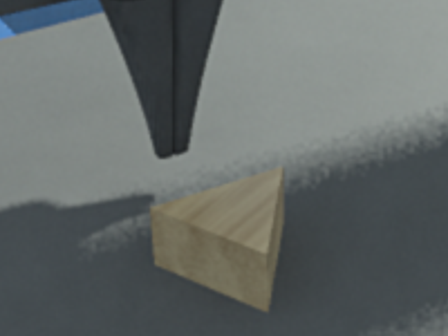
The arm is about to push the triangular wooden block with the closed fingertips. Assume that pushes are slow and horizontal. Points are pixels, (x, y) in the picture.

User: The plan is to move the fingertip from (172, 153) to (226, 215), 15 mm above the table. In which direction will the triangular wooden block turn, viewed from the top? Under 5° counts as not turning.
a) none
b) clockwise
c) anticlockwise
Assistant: a
